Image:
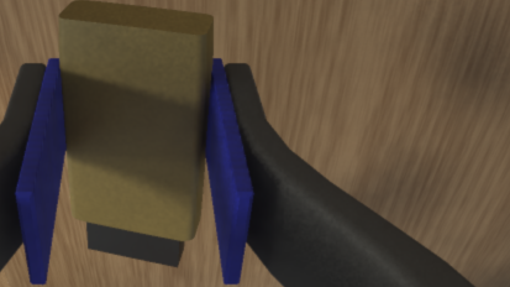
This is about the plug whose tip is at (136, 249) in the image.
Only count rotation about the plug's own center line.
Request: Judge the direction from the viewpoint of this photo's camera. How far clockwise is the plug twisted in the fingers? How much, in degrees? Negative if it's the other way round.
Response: 16.4
